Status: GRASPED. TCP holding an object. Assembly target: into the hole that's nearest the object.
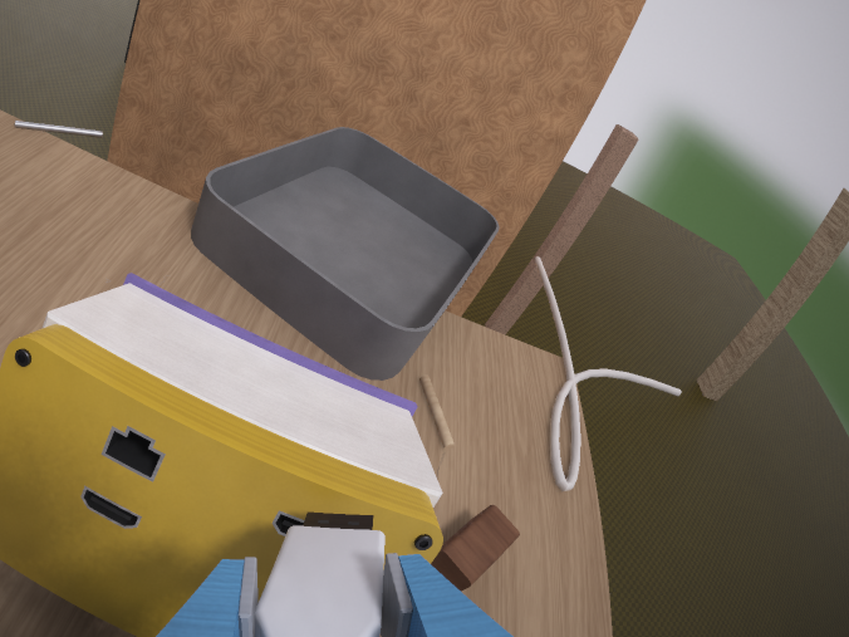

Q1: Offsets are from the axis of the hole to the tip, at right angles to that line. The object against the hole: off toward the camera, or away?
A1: toward the camera
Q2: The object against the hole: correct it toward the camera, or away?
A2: away
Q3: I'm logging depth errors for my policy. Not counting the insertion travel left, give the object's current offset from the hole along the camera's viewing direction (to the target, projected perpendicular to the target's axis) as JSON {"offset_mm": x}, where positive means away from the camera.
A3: {"offset_mm": -8.2}
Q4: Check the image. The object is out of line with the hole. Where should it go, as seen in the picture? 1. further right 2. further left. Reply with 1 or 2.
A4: 2
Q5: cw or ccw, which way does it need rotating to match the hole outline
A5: cw
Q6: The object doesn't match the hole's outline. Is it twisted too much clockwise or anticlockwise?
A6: anticlockwise
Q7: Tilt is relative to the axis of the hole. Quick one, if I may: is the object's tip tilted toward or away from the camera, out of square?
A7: Away
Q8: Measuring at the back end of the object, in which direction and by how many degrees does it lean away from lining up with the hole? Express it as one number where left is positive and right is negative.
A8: +6.3°
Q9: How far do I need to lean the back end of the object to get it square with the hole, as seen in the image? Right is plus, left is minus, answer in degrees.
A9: 6.3°
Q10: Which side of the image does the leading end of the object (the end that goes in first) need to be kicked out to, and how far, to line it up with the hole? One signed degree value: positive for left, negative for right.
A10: 6.3°
